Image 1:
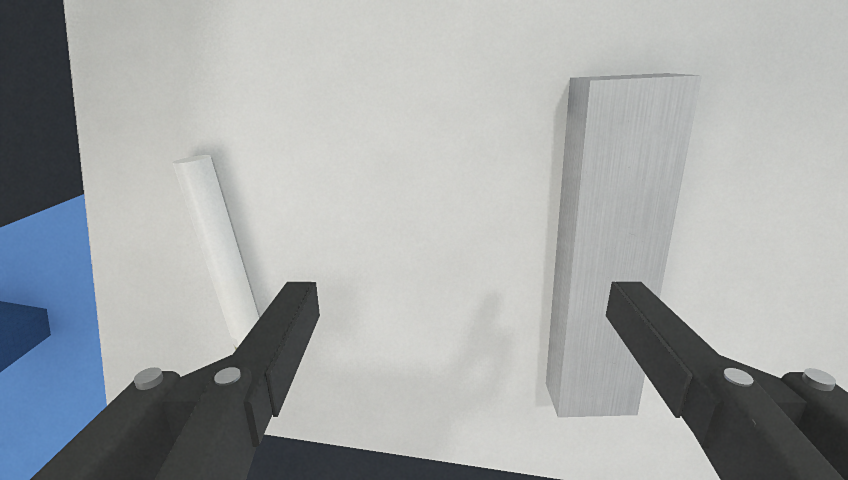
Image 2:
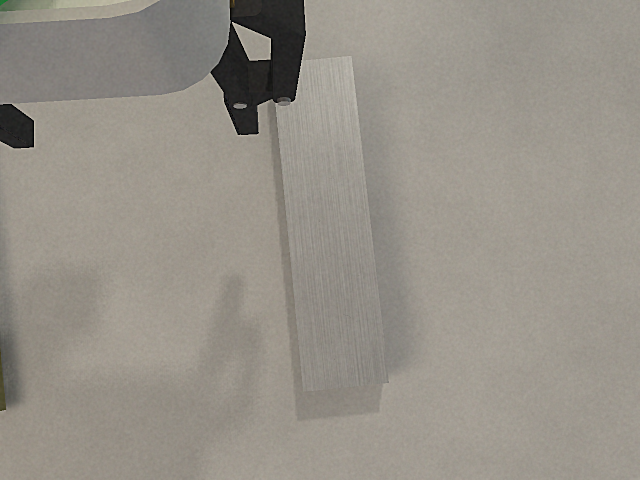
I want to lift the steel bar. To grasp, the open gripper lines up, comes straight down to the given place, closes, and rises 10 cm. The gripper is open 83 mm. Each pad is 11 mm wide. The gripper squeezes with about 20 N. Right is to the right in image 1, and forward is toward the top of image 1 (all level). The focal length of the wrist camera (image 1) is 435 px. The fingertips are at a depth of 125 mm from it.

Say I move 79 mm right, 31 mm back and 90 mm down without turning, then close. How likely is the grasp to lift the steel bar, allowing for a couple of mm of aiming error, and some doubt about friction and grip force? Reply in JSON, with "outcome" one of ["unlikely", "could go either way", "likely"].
{"outcome": "could go either way"}

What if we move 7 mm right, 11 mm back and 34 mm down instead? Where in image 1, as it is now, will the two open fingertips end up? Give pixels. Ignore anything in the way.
[362, 278] and [587, 278]

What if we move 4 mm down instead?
[321, 291] and [602, 291]

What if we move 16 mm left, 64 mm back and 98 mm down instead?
[340, 308] and [491, 308]

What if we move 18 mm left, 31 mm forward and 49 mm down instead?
[291, 155] and [520, 155]

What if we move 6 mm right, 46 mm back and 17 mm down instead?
[357, 384] and [585, 385]

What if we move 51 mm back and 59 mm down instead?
[358, 329] and [540, 329]

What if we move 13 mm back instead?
[322, 335] and [601, 335]
